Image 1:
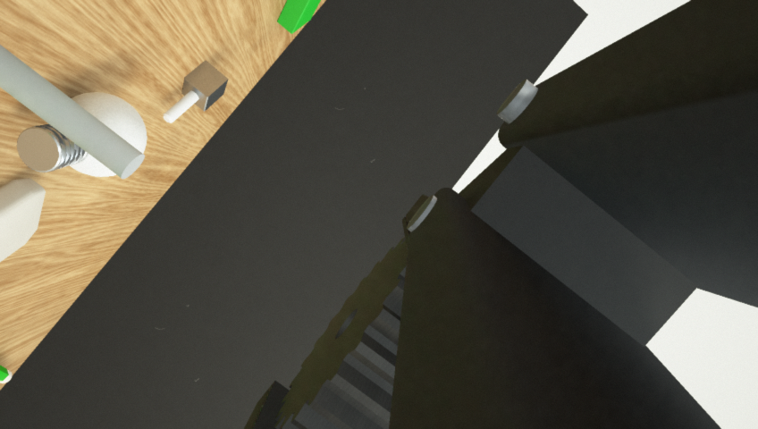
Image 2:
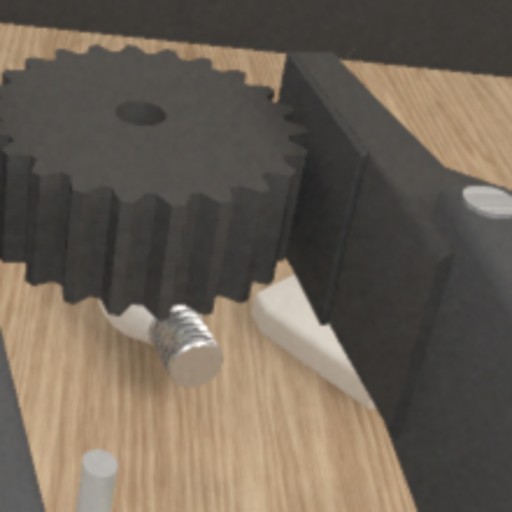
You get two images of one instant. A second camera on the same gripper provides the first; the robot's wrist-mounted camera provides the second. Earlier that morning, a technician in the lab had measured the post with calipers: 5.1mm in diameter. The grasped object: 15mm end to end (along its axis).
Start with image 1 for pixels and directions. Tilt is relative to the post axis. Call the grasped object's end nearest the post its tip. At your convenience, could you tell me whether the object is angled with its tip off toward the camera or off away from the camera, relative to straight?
Away
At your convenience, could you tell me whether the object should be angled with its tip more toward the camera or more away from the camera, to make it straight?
Toward
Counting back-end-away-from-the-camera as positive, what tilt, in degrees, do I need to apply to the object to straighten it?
2.9 degrees
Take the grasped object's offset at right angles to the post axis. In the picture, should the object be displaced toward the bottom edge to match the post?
Yes
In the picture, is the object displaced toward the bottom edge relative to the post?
No
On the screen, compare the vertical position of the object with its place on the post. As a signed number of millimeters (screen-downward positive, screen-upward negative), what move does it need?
+0.6 mm
